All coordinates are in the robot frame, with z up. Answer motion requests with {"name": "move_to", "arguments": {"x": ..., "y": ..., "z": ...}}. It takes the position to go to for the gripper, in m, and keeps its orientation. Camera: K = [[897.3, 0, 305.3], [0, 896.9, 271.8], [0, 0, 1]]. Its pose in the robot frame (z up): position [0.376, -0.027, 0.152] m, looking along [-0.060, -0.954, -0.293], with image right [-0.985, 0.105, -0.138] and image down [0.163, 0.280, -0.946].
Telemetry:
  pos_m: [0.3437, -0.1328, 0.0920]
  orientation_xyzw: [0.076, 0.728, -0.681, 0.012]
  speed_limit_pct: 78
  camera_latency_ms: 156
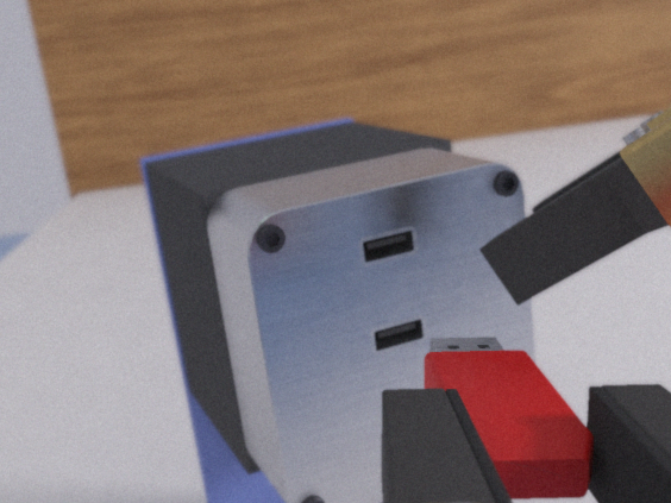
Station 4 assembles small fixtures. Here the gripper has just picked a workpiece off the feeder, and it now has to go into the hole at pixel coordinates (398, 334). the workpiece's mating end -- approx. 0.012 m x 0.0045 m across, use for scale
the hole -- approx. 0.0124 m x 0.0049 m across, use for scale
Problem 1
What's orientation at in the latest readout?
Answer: [0.076, 0.728, -0.681, 0.012]

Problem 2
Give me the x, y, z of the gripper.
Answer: [0.3437, -0.1328, 0.0920]

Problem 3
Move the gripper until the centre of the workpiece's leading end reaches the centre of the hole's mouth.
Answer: {"name": "move_to", "arguments": {"x": 0.3478, "y": -0.1767, "z": 0.0791}}

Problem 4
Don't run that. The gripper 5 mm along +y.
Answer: {"name": "move_to", "arguments": {"x": 0.3437, "y": -0.1278, "z": 0.0920}}
